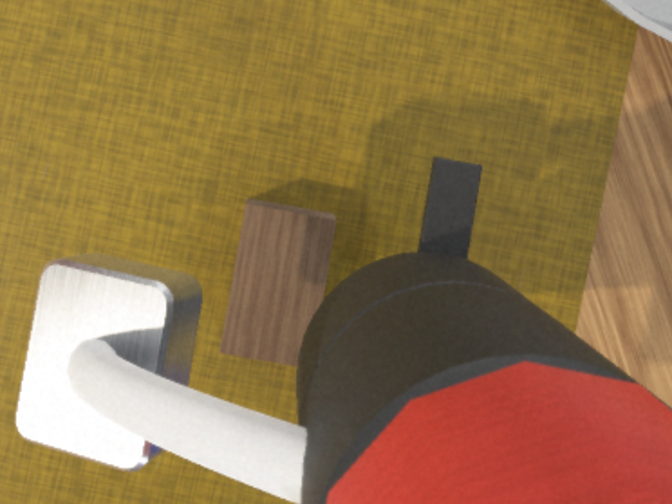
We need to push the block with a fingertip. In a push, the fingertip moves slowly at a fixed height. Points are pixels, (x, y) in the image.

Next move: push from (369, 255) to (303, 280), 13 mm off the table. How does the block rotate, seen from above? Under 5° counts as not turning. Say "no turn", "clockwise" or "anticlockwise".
no turn
